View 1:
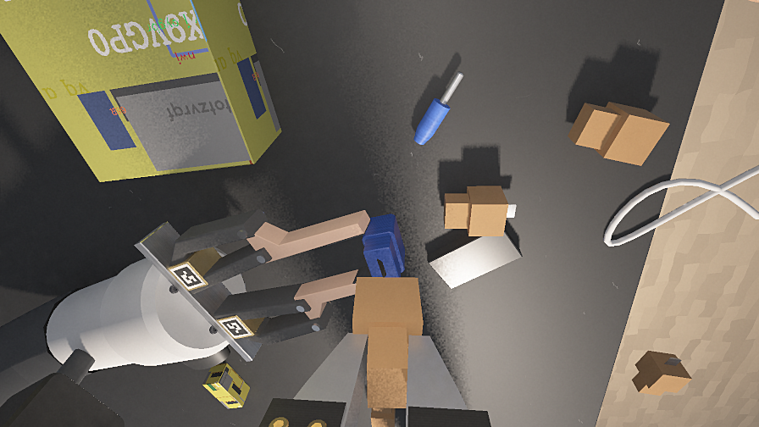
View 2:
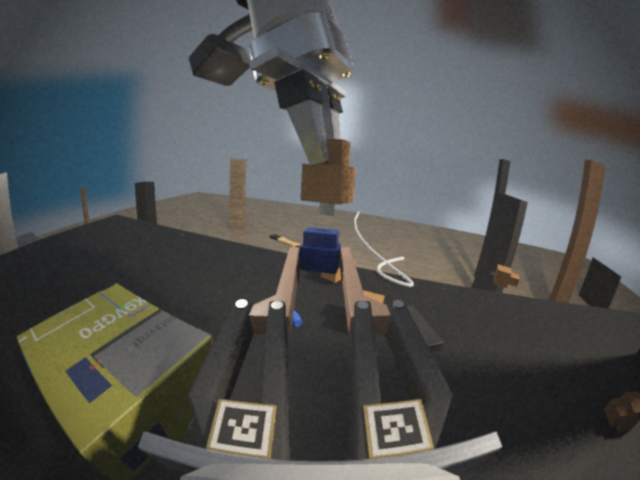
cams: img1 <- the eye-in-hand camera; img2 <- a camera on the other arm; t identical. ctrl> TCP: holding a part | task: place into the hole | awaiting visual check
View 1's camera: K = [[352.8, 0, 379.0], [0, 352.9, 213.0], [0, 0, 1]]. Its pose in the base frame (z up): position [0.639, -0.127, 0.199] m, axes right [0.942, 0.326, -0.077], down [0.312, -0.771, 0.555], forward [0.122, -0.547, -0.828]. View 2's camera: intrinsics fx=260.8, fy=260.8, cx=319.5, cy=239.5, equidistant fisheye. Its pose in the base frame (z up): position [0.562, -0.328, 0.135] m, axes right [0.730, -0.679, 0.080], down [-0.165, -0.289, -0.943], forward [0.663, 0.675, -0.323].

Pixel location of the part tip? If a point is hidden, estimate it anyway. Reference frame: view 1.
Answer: (386, 286)
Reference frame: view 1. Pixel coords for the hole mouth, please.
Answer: (382, 268)
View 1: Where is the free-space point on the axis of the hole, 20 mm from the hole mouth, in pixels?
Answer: (378, 303)
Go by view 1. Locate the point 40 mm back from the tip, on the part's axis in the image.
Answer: (387, 379)
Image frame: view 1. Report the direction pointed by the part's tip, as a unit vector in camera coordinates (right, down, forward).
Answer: [0.01, -0.51, 0.86]
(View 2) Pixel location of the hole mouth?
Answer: (321, 230)
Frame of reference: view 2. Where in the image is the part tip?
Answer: (326, 214)
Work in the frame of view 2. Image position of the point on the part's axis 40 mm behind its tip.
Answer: (331, 145)
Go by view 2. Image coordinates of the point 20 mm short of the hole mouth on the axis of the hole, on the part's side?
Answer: (323, 196)
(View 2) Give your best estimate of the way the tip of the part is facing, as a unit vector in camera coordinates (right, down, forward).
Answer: [-0.06, 0.97, 0.24]
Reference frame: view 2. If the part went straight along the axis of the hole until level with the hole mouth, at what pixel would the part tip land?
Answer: (326, 229)
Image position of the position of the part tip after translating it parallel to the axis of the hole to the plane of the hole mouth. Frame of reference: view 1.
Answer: (387, 271)
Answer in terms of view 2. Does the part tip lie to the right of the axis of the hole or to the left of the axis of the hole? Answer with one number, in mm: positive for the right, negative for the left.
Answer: 2.5
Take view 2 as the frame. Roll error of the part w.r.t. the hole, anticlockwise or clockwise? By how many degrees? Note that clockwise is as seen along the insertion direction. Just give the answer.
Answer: clockwise, 15.3 degrees
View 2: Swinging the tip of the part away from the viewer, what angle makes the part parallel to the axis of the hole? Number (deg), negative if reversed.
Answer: 3.4
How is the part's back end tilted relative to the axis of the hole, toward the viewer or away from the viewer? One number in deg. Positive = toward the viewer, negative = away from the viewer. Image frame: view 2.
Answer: -3.4
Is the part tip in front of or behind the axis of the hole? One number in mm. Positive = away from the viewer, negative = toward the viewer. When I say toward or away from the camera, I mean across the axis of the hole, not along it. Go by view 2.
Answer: 1.4
